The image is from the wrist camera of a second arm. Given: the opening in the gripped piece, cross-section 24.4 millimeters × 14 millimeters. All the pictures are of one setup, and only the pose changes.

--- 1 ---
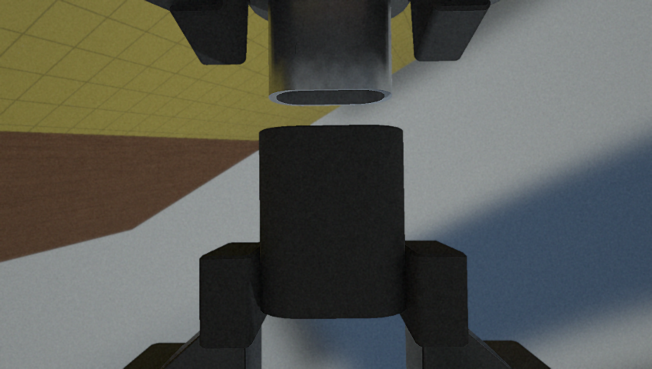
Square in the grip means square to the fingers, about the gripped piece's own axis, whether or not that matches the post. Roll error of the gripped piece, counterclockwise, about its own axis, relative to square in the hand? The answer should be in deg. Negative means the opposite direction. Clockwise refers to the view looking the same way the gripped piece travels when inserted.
0
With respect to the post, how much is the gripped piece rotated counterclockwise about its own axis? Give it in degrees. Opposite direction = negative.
0
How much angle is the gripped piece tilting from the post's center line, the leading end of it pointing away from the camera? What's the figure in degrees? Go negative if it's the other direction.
0
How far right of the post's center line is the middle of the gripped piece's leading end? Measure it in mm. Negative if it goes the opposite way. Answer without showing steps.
0.0

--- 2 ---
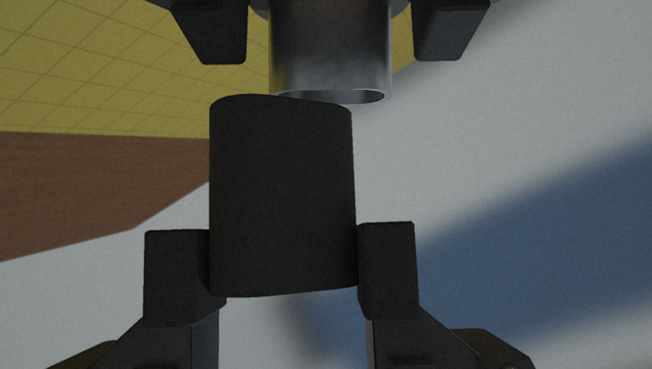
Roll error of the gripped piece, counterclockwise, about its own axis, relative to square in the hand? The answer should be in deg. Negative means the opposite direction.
-28
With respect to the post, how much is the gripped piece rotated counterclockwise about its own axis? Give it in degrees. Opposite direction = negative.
-28
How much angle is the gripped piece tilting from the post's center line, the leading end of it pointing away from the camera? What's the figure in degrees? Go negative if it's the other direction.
6
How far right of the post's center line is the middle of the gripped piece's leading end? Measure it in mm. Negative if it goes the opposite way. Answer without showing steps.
-9.2

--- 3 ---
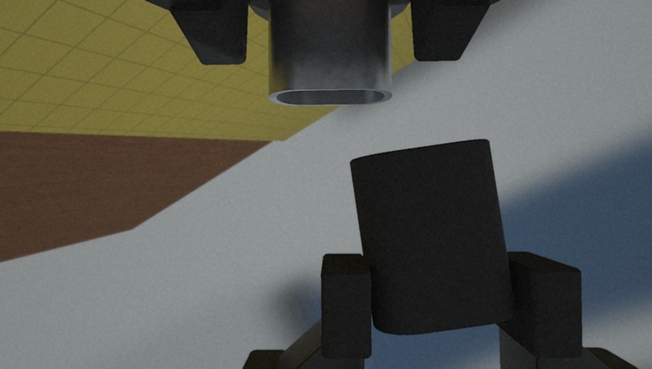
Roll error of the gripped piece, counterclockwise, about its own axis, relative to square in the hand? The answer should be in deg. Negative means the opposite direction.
0
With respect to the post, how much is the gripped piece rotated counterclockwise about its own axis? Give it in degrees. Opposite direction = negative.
0
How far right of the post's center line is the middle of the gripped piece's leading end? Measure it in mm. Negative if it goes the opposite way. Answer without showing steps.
16.8

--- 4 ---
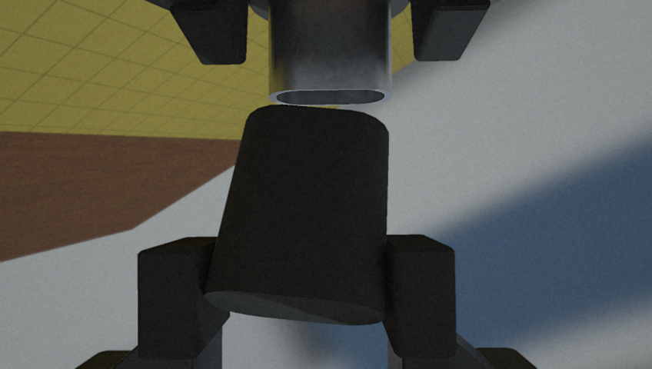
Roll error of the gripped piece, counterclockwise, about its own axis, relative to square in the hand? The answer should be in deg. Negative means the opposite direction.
-1
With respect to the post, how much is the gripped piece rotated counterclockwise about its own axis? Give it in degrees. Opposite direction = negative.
0
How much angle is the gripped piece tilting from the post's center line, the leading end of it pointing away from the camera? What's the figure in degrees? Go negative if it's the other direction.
28
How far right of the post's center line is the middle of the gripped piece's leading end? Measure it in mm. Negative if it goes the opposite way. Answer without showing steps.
-2.6

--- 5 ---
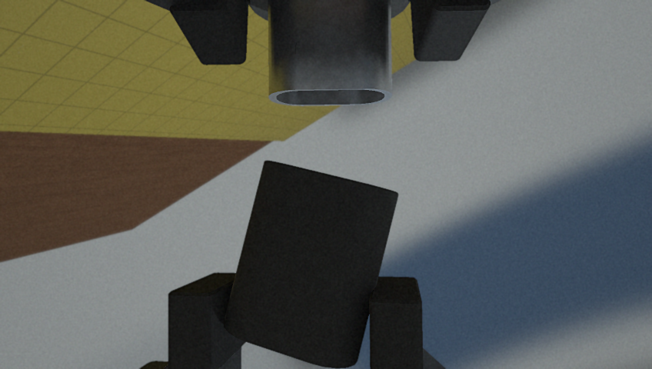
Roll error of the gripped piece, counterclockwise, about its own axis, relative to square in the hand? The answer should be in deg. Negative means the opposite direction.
0
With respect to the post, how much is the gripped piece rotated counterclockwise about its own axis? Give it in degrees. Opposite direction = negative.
9
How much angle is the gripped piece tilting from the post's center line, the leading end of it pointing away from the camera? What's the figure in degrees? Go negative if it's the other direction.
0
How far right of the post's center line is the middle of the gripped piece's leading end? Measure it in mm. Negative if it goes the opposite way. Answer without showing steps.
0.0

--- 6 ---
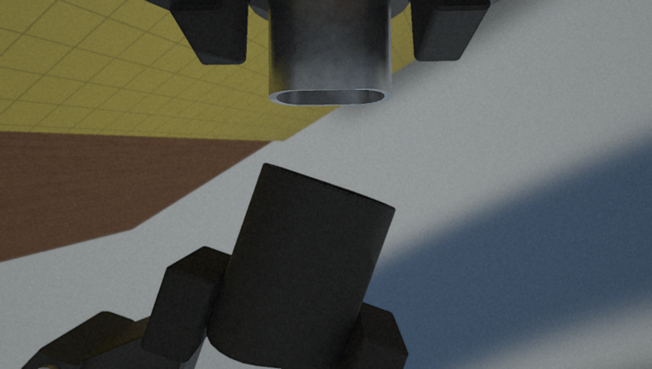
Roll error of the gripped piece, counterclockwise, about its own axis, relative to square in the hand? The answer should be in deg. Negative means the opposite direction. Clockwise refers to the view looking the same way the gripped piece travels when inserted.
-25
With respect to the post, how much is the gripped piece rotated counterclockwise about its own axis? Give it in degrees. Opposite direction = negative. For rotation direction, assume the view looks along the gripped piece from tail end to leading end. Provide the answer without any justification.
-25
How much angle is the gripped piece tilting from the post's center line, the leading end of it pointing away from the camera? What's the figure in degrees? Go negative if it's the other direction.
-4
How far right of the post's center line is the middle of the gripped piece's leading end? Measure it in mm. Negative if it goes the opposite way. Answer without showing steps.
0.0

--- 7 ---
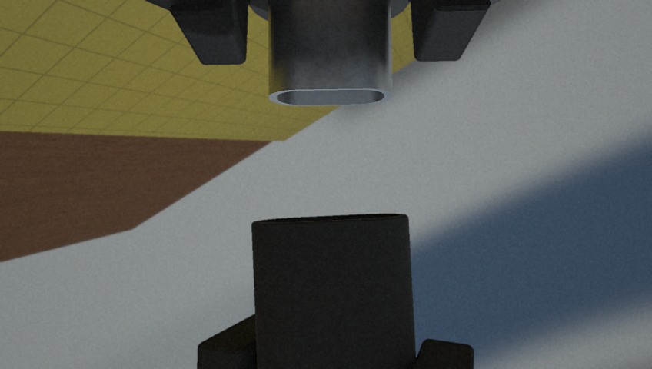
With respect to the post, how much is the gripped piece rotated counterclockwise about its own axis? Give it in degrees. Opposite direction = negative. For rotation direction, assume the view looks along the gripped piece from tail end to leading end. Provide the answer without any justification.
-2
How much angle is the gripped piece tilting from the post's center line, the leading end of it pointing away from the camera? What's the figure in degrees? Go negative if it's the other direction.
0
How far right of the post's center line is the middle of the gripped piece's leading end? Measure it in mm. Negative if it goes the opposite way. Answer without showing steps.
-0.4

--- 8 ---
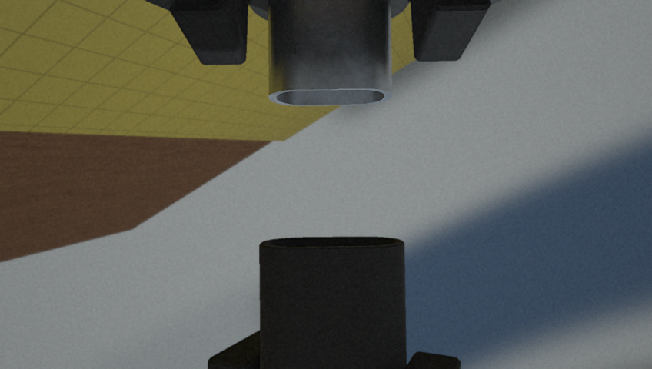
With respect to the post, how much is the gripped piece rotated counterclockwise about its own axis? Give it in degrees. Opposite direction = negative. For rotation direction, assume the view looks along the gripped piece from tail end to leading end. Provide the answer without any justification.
0
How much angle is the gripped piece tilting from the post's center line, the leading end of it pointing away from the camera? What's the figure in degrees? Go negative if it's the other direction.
0
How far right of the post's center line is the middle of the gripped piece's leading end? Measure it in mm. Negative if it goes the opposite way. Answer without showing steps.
-0.1
